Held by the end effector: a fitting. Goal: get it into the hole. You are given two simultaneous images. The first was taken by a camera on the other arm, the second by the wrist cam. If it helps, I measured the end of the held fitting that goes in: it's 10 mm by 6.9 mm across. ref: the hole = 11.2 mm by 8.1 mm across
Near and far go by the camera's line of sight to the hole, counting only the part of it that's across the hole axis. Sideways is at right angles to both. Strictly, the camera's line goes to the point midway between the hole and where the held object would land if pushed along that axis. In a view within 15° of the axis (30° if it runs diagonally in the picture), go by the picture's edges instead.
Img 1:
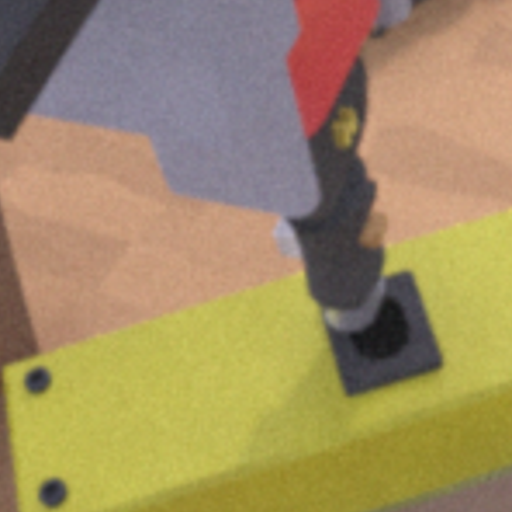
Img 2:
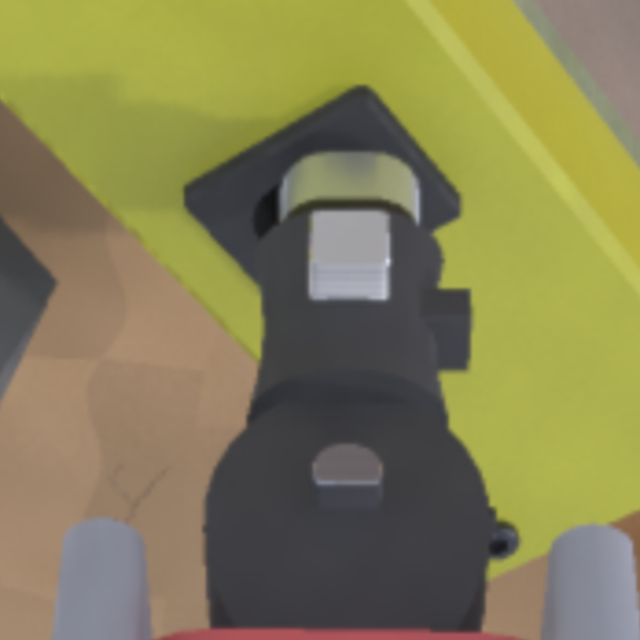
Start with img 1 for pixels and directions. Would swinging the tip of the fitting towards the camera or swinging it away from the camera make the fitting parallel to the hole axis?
Towards

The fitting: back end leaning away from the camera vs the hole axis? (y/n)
No

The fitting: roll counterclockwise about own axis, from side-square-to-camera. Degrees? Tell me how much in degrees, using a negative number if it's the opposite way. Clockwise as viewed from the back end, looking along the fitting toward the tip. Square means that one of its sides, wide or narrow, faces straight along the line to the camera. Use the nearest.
-33

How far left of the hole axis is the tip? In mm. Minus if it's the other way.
2.1

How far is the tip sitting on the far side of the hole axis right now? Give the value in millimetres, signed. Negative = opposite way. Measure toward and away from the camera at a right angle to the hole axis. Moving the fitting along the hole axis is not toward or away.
3.6

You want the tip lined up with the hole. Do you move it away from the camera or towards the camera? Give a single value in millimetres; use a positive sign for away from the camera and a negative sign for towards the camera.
-3.6

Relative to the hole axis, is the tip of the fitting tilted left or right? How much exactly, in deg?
0°

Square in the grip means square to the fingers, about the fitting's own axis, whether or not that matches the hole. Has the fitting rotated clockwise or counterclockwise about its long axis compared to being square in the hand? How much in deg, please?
0°

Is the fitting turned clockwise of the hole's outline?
Yes.

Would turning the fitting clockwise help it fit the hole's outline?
No.
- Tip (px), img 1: (355, 302)
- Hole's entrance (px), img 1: (378, 326)
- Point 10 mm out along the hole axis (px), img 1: (365, 279)
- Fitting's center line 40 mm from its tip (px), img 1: (301, 99)
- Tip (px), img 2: (350, 187)
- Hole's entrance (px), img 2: (323, 210)
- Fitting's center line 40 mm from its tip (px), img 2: (345, 615)
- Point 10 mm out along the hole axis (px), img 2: (328, 299)
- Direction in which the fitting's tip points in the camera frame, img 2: [0.04, -0.72, 0.69]
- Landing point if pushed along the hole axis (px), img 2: (348, 170)
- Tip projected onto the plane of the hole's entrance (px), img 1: (357, 310)

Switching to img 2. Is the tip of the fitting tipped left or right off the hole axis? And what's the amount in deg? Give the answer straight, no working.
Right, 3°

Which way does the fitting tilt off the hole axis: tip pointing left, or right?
Right
